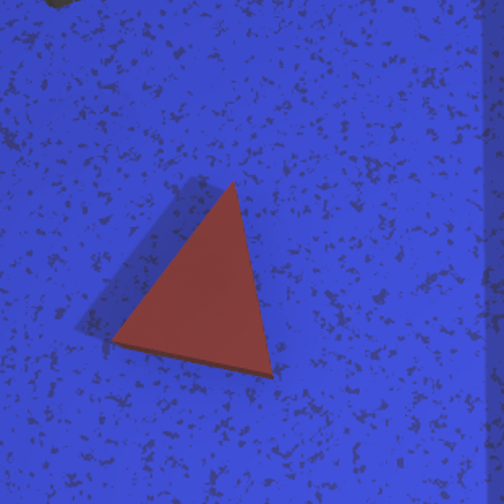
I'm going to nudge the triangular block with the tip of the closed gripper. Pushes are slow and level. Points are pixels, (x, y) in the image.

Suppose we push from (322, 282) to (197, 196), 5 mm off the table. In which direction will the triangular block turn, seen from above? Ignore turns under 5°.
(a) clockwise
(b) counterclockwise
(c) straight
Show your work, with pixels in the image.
In the image, it goes mostly left.
The center of mass is at (208, 301).
The push's line passes above the center of mass.
Pushing left, above the center of mass, turns it counterclockwise.
Answer: b
